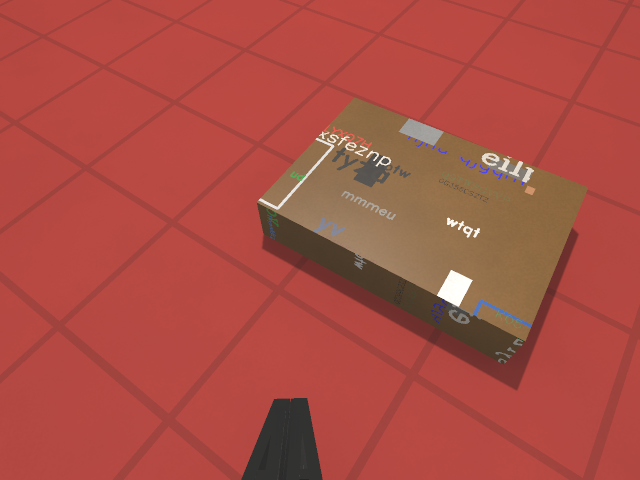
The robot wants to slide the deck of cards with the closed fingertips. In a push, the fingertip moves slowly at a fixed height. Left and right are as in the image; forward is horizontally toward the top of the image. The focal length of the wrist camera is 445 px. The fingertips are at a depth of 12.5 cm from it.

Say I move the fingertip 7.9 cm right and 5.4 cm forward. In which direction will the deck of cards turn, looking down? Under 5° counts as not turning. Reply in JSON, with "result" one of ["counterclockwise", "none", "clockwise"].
{"result": "counterclockwise"}

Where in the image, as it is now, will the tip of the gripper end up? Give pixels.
[523, 246]

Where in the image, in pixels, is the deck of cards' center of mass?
[418, 211]

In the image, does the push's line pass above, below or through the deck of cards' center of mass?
Below it
